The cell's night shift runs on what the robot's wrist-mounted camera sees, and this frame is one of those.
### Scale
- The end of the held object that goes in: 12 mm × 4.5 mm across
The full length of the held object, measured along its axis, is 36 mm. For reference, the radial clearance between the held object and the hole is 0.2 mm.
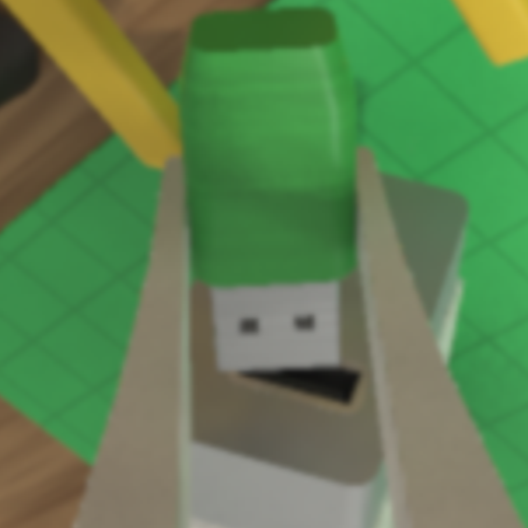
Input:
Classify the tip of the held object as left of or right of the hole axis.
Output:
Left
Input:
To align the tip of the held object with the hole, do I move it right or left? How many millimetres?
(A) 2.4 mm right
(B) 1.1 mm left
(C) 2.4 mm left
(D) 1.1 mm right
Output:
A
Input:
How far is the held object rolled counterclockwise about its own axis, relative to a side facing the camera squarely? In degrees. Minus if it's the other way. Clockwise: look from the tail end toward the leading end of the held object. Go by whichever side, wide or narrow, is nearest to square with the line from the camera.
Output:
0.6
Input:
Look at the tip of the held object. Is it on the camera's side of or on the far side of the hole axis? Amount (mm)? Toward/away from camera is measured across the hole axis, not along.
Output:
Camera's side, 4.9 mm
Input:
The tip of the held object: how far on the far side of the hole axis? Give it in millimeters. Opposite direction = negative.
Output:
-4.9
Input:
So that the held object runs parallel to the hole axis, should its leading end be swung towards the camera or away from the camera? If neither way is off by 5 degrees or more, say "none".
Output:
Away
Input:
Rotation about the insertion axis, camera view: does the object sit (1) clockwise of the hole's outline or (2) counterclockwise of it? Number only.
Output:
2
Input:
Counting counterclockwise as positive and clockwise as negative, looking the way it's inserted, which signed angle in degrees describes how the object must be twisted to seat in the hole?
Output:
-20.3°
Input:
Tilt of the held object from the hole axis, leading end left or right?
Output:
Right
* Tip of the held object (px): (278, 355)
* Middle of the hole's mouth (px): (300, 373)
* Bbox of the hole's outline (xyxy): [236, 341, 363, 406]
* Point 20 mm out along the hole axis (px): (311, 239)
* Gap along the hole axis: 8.5 mm
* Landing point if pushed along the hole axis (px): (274, 408)
